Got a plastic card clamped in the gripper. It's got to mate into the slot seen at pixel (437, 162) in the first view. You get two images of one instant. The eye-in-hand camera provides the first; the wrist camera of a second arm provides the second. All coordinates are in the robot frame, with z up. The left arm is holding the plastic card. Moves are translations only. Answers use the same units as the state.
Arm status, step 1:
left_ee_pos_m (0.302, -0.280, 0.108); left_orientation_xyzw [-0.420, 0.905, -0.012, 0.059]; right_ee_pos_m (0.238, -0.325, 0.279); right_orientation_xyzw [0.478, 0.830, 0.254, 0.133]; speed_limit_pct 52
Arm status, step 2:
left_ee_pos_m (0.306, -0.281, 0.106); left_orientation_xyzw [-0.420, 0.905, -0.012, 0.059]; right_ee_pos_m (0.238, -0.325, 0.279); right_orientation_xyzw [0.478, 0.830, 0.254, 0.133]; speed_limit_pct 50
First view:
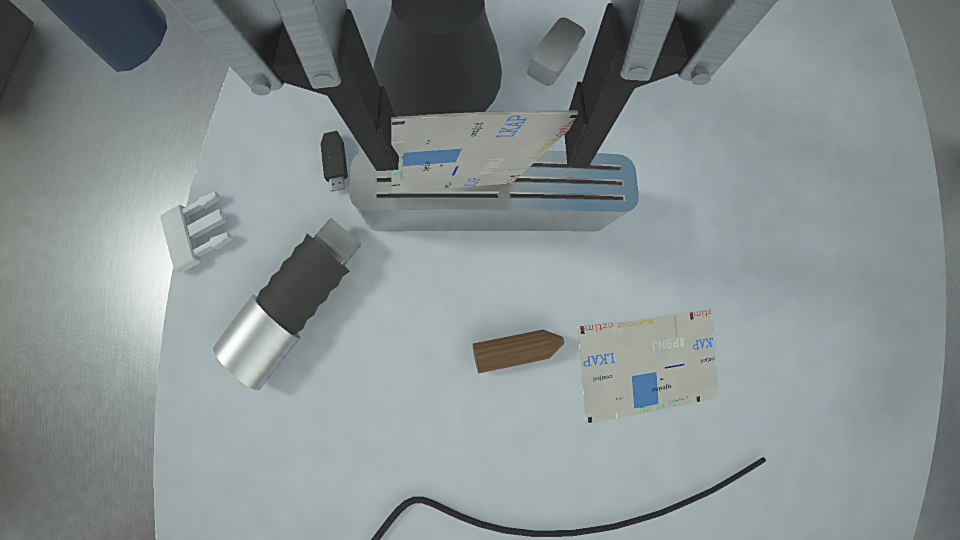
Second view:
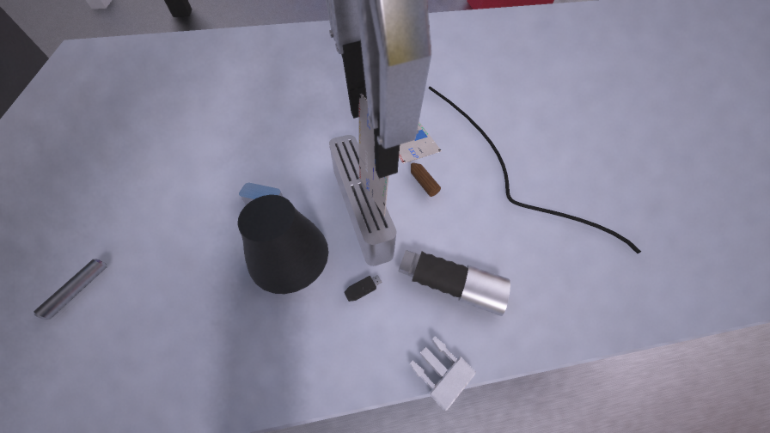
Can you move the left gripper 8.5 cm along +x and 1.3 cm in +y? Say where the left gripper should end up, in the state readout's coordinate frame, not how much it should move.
(0.391, -0.268, 0.106)
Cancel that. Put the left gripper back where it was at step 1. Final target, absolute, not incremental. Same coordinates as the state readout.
(0.302, -0.280, 0.108)
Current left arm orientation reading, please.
[-0.420, 0.905, -0.012, 0.059]
